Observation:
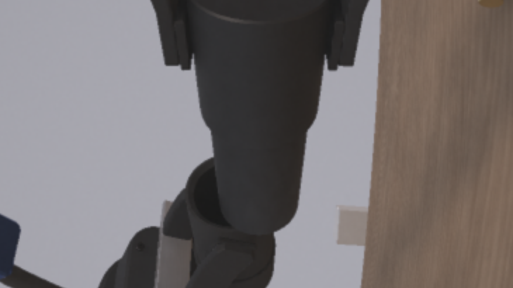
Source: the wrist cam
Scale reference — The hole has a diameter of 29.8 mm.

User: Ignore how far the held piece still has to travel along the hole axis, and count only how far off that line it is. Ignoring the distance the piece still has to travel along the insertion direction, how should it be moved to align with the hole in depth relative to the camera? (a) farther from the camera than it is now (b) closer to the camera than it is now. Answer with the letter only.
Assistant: a
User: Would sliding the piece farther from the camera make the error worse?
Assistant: No
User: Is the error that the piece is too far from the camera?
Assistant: No
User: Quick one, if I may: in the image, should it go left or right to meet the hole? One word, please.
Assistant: left
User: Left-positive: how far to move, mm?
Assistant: 10.7 mm
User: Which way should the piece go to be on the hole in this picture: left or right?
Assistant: left
